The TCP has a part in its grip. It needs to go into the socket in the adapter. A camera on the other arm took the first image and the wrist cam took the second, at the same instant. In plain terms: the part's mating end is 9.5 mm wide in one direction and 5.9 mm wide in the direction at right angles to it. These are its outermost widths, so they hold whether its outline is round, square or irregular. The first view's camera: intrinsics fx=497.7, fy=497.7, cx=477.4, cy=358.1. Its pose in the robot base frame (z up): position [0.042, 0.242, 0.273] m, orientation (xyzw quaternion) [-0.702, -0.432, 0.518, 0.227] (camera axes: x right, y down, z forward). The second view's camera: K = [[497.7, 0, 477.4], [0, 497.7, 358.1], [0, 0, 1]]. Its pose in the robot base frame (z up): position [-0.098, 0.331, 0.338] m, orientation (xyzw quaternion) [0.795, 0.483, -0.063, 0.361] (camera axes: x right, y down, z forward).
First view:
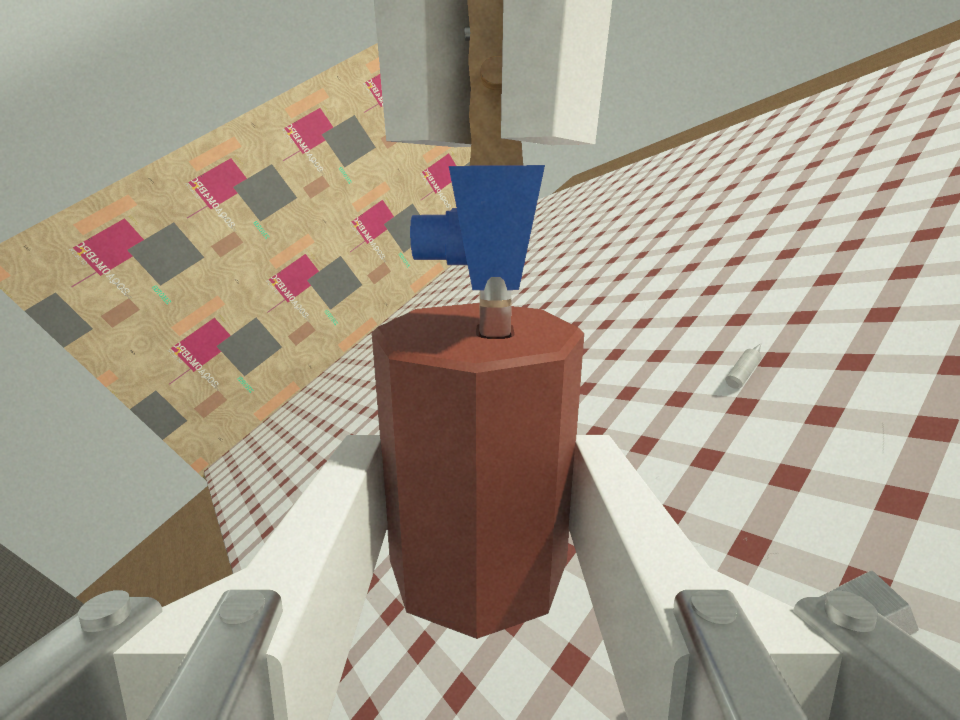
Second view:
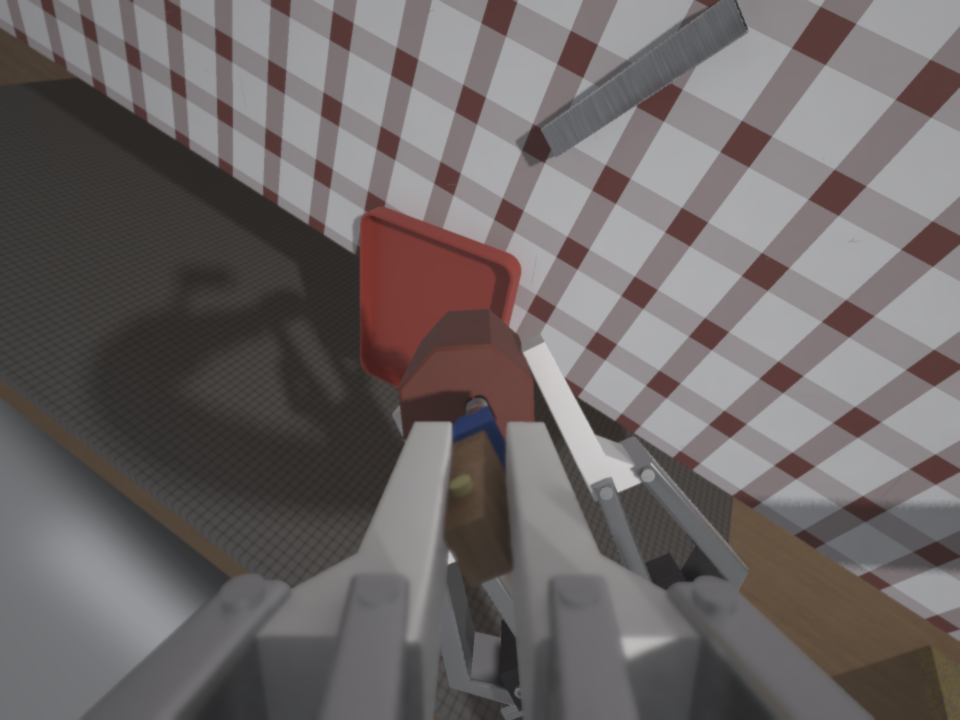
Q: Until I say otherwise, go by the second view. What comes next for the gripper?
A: It's lined up and straight, so slide it straight in.

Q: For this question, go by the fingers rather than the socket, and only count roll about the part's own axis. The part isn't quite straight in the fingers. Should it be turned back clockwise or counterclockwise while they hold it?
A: It should be turned back clockwise, 25.9 degrees.

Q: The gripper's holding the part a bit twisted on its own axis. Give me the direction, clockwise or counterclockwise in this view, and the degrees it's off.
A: Counterclockwise, 25.9°

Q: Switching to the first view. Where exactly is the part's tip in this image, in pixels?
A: (495, 329)

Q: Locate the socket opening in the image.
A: (495, 330)

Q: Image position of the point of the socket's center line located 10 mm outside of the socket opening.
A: (495, 278)

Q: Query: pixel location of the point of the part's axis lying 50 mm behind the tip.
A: (496, 26)

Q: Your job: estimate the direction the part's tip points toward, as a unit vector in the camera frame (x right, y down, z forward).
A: [0.01, 0.94, 0.35]

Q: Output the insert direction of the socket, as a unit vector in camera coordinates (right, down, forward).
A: [0.00, 0.94, 0.35]

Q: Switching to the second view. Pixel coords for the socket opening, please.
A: (480, 412)

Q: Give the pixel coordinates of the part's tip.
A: (480, 412)

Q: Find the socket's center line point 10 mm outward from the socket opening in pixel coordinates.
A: (480, 426)

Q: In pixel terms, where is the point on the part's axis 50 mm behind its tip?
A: (477, 510)

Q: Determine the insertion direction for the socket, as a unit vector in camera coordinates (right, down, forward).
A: [0.01, -0.27, 0.96]

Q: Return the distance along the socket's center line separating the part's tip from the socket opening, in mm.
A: 0 mm

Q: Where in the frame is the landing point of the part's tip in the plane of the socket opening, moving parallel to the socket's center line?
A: (480, 412)

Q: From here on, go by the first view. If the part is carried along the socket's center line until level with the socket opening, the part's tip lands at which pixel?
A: (495, 330)
